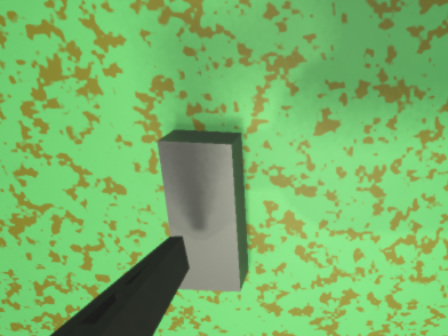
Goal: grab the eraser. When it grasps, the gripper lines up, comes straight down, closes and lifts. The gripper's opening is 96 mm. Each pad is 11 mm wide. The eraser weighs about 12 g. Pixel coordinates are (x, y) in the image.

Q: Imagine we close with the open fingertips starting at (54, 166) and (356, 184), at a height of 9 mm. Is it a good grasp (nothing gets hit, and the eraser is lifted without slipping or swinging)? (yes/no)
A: yes
